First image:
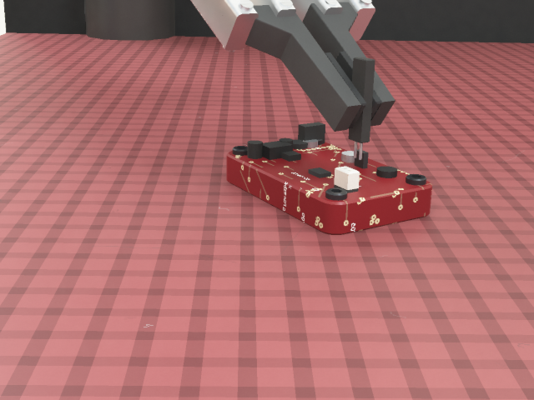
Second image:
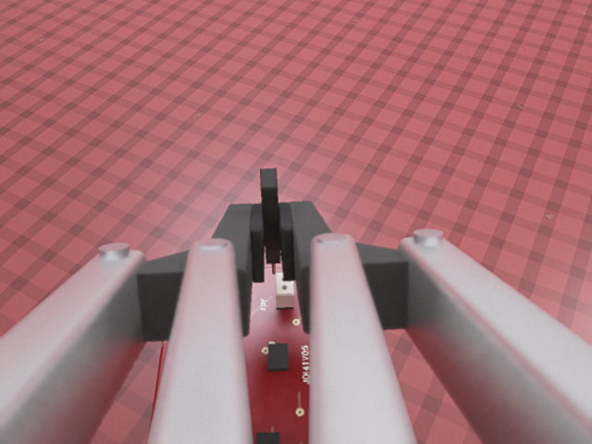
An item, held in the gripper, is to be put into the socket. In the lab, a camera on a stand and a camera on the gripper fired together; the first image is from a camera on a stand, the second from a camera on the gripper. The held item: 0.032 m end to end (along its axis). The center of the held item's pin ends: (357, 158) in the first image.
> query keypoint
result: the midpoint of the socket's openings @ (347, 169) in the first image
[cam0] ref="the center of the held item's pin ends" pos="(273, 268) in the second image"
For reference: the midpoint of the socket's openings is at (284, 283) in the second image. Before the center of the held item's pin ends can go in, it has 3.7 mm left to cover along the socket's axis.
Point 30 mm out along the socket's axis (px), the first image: (352, 75)
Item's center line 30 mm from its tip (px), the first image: (363, 63)
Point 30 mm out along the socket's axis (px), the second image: (282, 201)
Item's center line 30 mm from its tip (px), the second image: (268, 182)
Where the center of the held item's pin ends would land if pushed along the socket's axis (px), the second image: (274, 277)
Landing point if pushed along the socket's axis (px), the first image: (357, 169)

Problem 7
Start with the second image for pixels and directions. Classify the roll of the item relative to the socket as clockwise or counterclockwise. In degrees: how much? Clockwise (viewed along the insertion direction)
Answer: Counterclockwise, 2°

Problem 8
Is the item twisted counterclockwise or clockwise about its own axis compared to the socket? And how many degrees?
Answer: Counterclockwise, 2°

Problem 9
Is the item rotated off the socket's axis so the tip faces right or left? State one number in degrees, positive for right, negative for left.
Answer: 0

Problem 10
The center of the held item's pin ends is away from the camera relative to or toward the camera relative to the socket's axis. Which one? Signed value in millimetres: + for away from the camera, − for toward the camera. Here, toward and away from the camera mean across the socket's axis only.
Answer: 1.9

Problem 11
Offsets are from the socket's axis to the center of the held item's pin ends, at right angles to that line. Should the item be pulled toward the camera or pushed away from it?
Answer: pulled

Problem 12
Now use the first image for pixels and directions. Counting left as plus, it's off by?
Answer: -3.1 mm
